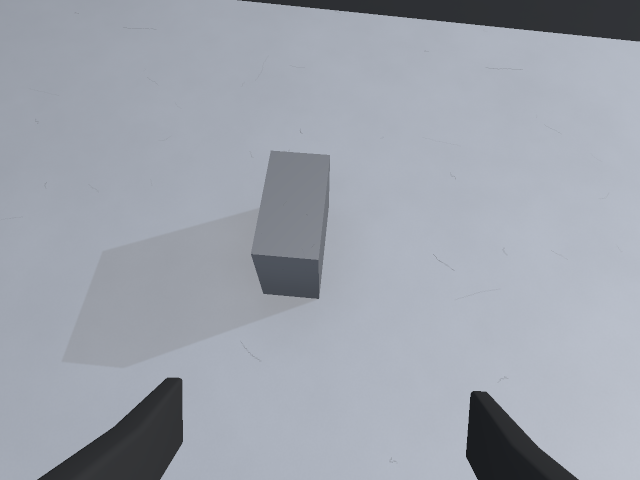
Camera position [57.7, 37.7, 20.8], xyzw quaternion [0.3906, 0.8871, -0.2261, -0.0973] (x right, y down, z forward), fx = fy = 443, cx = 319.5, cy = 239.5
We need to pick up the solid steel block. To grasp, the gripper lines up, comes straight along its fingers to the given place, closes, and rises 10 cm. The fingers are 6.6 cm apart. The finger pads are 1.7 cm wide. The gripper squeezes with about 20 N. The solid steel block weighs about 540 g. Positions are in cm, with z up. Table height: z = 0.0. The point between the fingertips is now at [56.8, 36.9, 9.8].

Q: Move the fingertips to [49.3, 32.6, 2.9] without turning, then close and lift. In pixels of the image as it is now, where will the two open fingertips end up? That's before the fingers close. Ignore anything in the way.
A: [290, 237] and [433, 243]

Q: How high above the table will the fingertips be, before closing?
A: 2.9 cm

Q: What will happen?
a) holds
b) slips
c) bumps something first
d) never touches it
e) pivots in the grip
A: c
